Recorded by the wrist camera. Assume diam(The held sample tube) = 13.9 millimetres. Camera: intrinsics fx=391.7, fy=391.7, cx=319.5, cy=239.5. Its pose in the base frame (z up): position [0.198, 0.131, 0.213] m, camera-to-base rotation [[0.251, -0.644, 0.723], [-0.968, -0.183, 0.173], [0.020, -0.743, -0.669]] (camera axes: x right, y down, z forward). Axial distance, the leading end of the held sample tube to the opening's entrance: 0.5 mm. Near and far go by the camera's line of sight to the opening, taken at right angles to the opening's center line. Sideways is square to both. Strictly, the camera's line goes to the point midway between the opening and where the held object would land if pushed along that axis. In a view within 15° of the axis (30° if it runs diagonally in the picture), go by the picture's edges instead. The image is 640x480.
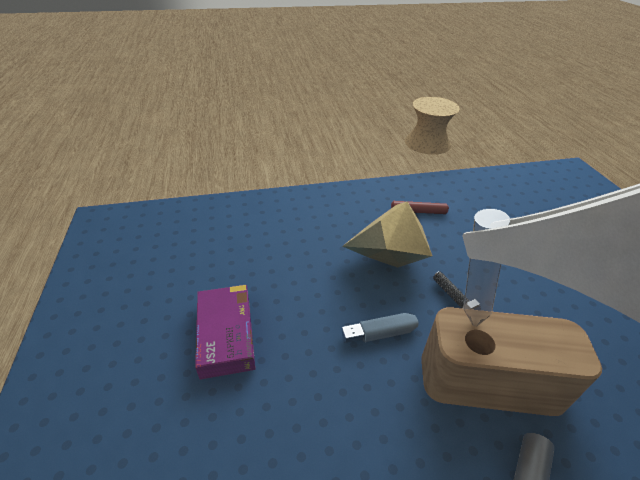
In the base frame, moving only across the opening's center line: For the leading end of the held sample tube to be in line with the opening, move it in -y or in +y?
-y
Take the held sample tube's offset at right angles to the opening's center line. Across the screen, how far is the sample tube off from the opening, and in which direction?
5.9 mm to the left
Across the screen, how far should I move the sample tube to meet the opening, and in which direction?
5.9 mm to the right
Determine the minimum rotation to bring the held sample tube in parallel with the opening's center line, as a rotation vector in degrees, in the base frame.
[10, 0, 0]
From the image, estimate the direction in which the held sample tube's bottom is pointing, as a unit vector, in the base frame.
[0.00, -0.17, -0.98]
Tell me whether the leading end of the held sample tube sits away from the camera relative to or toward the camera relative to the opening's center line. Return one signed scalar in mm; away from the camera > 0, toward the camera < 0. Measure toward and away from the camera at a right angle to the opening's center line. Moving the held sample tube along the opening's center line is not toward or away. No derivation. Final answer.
9.2
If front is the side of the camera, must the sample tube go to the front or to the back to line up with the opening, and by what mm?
To the front, 9.2 mm.
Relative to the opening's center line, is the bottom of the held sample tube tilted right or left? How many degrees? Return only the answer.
right, 9°
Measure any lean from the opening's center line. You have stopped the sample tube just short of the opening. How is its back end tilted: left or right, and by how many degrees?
Left, 9°
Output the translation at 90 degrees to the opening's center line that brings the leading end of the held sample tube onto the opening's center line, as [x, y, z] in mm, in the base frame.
[-10.7, -2.2, 0.0]
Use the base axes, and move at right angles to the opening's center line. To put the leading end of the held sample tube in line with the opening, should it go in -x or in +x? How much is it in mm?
-x, 10.7 mm
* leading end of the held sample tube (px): [475, 323]
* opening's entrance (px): [480, 341]
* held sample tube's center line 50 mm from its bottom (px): [486, 254]
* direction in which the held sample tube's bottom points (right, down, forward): [0.15, 0.76, 0.63]
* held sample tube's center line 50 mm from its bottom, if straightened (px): [507, 257]
